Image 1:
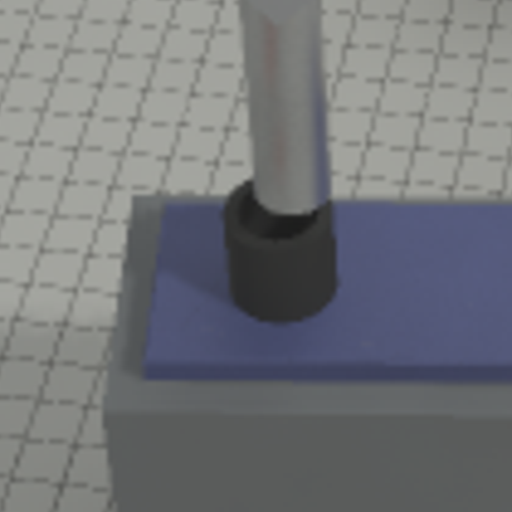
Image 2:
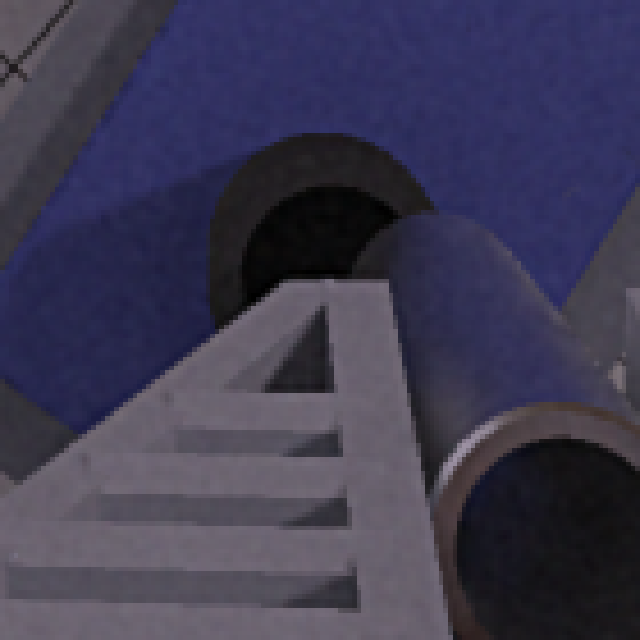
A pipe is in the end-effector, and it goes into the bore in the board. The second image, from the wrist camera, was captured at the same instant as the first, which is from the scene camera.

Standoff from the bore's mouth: 8.8 mm
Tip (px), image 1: (293, 186)
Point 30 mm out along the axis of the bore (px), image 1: (264, 38)
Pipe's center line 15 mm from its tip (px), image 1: (287, 99)
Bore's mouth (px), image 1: (278, 211)
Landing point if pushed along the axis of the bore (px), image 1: (296, 236)
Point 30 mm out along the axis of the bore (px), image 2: (357, 363)
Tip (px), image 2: (437, 307)
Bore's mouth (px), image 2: (333, 281)
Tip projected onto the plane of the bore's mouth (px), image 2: (426, 286)
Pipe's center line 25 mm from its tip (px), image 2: (476, 382)
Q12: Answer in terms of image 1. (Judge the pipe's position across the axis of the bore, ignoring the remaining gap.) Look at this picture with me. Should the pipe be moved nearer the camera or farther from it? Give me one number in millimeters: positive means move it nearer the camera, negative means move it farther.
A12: -4.8 mm
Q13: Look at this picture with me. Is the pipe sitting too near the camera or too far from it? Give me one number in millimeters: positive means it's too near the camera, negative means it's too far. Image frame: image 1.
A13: +4.8 mm
